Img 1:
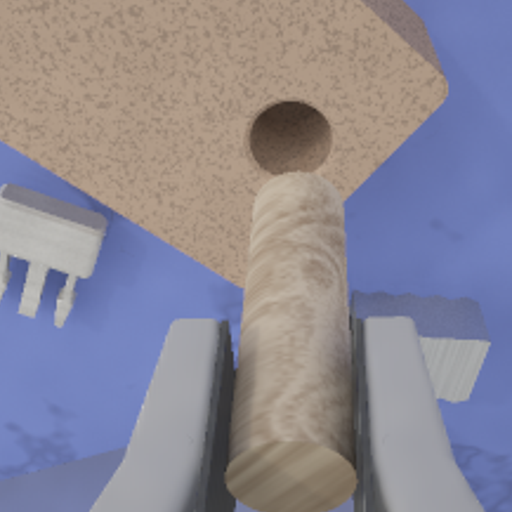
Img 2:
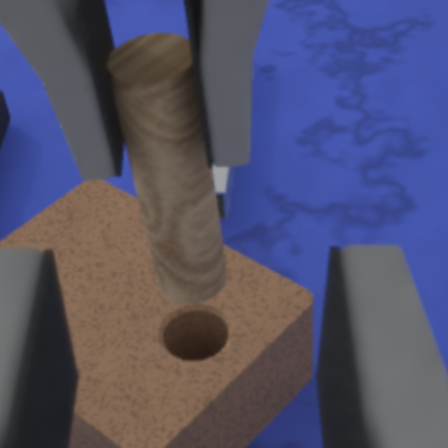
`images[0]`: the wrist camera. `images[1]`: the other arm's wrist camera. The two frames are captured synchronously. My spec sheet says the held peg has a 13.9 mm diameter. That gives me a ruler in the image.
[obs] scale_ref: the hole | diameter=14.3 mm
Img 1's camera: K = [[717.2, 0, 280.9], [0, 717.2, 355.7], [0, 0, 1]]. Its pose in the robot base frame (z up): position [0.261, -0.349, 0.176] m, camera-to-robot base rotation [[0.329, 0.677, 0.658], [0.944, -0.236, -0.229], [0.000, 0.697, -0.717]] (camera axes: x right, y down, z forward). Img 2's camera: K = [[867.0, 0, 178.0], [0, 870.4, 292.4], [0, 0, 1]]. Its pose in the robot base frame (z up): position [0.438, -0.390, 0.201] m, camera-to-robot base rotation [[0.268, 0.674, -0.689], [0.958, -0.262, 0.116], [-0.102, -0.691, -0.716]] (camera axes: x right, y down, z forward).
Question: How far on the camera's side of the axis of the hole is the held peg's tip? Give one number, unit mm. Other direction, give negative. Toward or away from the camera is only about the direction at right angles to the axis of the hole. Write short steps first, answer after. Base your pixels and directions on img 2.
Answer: Img 2: tip at [191, 277], hole at [195, 332]
Img 1: tip at [298, 211], hole at [291, 144]
Let g be the gap along the axis, d the offset away from img 2's camera, and s the offset to the right in img 2
s ≈ 0.8 mm
In img 2 it looks 10.6 mm out along the axis: 0.66 g + 0.75 d = 10.6
In img 1 it looks 10.0 mm out along the axis: 0.46 g - 0.88 d - 0.1 s = 10.0
Solving: g = 18.2 mm, d = -1.9 mm
Answer: 1.9

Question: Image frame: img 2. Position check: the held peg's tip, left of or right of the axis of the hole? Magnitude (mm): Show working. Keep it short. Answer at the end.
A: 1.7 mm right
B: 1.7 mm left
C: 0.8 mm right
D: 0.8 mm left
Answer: Tip at [191, 277], hole at [195, 332]
Gap along the axis ≈ 18.1 mm
Pushed straight in, it lands at [199, 338]
Its miss has a component of 3.6 px right
Scale that way ≈ 4.71 px/mm
Offset = 3.6 / 4.71 = 0.8 mm
Answer: C

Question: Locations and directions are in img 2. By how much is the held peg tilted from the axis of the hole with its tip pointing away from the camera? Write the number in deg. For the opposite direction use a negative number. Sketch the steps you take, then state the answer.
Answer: Tip at [191, 277]
30 mm back along its center line: [169, 157]
If it were straight, that would be at [176, 154]
The difference has a component of 2.2 px closer to the camera
At about 3.55 px/mm, that's 2.2 / 3.55 = 0.6 mm
Its back end leans asin(0.6 / 30) = 1° that way, so its tip points farther from the camera
Answer: 1

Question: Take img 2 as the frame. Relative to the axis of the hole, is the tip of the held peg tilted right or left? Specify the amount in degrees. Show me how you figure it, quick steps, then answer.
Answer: Tip at [191, 277]
30 mm back along its center line: [169, 157]
If it were straight, that would be at [176, 154]
The difference has a component of 6.5 px left
At about 5.83 px/mm, that's 6.5 / 5.83 = 1.1 mm
Its back end leans asin(1.1 / 30) = 2° that way, so its tip points right
Answer: 2° right
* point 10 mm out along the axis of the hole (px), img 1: [291, 174]
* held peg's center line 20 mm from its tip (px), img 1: [296, 296]
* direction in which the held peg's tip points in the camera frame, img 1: [0.03, -0.71, 0.70]
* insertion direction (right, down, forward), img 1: [0.00, -0.70, 0.72]
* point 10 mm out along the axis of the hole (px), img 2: [191, 299]
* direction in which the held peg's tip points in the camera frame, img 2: [0.14, 0.67, 0.73]
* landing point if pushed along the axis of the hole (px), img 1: [296, 153]

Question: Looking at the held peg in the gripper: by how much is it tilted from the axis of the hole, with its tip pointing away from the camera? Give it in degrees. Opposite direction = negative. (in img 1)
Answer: -1

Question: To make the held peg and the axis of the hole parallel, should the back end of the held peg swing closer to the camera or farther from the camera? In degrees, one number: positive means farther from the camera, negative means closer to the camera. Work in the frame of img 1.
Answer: -1

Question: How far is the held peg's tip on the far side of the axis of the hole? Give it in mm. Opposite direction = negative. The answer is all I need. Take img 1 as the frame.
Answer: 1.8
